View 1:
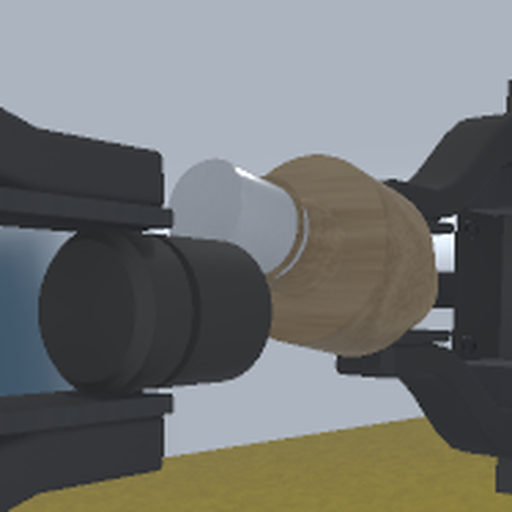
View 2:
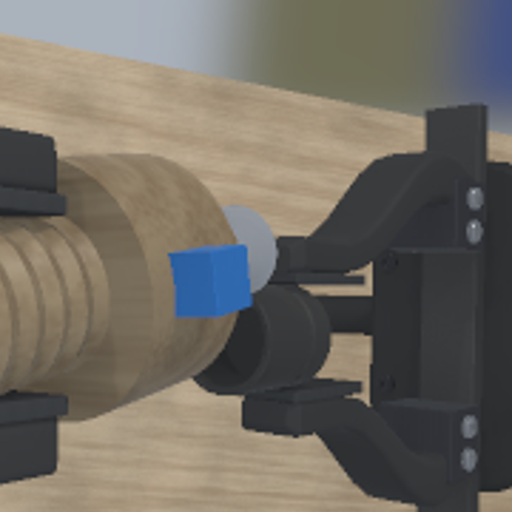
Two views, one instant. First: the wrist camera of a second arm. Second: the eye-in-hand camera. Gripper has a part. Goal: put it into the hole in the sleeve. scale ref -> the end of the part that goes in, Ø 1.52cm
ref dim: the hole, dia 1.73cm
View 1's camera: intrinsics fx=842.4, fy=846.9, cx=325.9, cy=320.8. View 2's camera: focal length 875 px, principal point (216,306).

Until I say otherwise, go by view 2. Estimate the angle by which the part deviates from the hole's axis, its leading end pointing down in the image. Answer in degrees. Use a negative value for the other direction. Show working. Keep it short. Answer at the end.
Leading end at (239,250)
50 mm back along its center line: (21,298)
If it were straight, that would be at (13,230)
The difference has a component of 67.4 px down in the image
At about 8.3 px/mm, that's 67.4 / 8.3 = 8.1 mm
Its rear end leans asin(8.1 / 50) = 9° that way, so its leading end points up in the image
Answer: -9
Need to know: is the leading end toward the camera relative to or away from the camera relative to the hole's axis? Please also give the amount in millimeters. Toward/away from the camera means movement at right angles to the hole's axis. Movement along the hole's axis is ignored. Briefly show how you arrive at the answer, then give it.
Leading end at (239,250), hole at (221,339)
Gap along the axis ≈ 3.3 mm
Pushed straight in, it lands at (249,251)
Its miss has a component of 27.2 px toward the camera
Scale that way ≈ 4.86 px/mm
Offset = 27.2 / 4.86 = 5.6 mm
Answer: 5.6 mm toward
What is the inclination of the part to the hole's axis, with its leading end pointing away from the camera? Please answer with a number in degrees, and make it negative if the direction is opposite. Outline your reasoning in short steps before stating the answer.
If it were straight, the part would be seen about 33° from end-on
It's seen about 33° from end-on
Its rear end leans 33 - 33 = 0°
Answer: 0
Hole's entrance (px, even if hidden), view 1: (217,311)
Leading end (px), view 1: (203,207)
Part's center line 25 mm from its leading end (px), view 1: (296,245)
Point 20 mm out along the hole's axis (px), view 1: (298,311)
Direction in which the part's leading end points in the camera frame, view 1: [-0.52, -0.15, -0.84]
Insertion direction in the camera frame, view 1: [-0.54, 0.01, -0.84]
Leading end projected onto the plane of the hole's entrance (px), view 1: (188,204)
